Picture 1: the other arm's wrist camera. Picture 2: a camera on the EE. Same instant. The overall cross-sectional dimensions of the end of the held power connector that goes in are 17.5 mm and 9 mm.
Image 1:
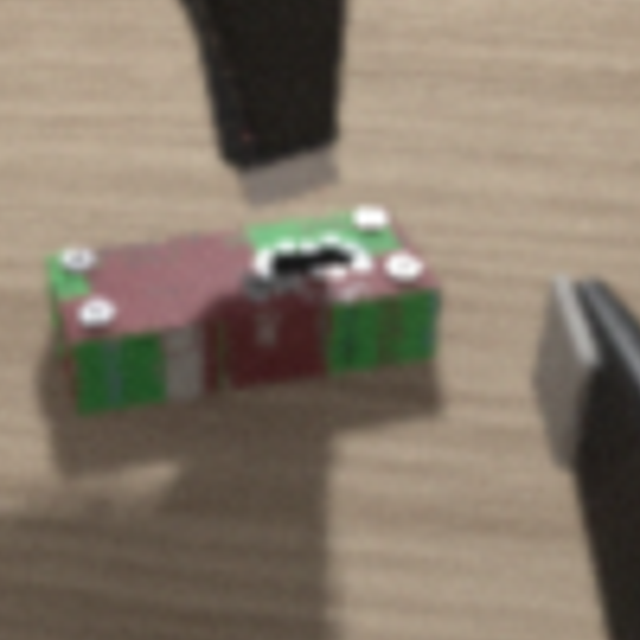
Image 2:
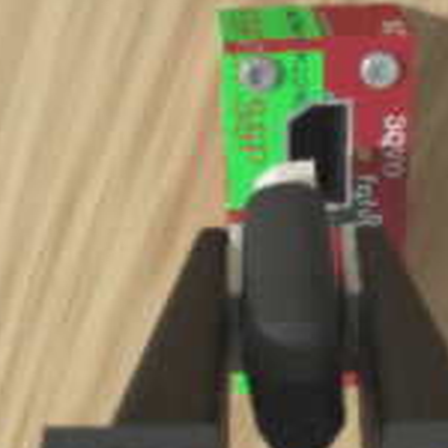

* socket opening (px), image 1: [310, 259]
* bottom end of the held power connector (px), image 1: [287, 188]
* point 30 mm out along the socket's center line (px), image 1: [312, 113]
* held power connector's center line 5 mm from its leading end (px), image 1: [283, 164]
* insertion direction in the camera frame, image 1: [0.05, 0.81, 0.59]
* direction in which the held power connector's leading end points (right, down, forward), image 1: [0.20, 0.82, 0.54]
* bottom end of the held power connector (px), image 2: [289, 210]
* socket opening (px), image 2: [317, 156]
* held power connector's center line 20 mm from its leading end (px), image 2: [292, 296]
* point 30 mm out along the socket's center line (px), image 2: [343, 250]
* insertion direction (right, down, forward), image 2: [-0.06, -0.55, 0.83]
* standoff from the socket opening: 12.3 mm
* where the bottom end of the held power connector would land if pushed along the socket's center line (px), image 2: [282, 173]
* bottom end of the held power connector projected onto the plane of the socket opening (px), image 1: [286, 246]
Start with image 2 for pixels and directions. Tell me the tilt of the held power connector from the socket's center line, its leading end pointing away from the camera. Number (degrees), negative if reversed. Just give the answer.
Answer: -7
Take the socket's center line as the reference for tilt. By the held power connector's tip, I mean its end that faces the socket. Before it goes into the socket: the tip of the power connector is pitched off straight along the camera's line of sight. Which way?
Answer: Toward the lens
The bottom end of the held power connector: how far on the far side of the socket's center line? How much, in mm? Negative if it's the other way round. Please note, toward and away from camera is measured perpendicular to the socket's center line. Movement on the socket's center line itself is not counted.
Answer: 1.6
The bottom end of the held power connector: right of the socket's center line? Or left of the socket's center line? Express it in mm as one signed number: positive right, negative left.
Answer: -6.3
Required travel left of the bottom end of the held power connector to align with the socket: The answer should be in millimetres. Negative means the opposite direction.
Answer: -6.3
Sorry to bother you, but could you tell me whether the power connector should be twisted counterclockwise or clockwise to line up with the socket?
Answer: Clockwise
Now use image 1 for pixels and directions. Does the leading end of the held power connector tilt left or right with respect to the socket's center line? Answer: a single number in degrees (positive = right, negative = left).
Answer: 9
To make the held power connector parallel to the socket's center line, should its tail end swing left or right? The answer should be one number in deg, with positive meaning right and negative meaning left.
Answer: 9
